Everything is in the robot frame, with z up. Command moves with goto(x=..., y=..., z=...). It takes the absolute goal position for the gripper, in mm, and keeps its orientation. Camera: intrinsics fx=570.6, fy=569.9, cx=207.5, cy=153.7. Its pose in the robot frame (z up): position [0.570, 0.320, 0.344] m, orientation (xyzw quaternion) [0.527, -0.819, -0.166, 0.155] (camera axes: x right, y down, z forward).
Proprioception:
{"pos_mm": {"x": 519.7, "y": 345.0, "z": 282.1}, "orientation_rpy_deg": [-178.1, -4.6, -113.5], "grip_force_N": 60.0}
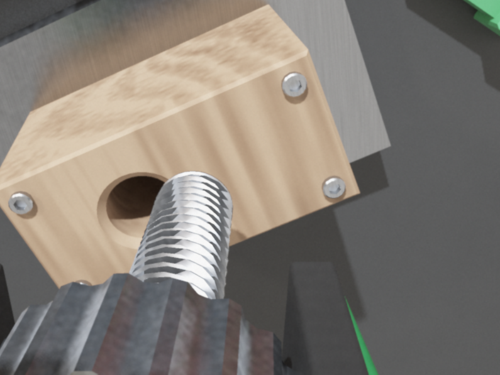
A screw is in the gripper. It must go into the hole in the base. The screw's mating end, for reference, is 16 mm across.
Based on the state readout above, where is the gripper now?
{"x": 519.7, "y": 345.0, "z": 282.1}
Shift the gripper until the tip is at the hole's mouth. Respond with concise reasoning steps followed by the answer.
Now at {"x": 519.7, "y": 345.0, "z": 282.1}
Move by {"x": -5.3, "y": 15.0, "z": -15.2}
x: 519.7 - 5.3 = 514.4
y: 345.0 + 15.0 = 360.0
z: 282.1 - 15.2 = 266.9
Answer: goto(x=514.4, y=360.0, z=266.9)
